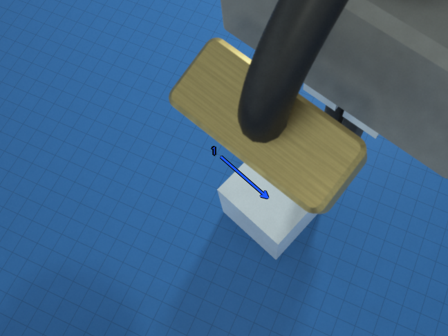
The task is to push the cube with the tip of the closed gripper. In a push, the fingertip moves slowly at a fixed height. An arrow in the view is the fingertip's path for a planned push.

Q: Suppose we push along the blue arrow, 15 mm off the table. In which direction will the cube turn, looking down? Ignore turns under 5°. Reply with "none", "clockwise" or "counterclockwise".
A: none
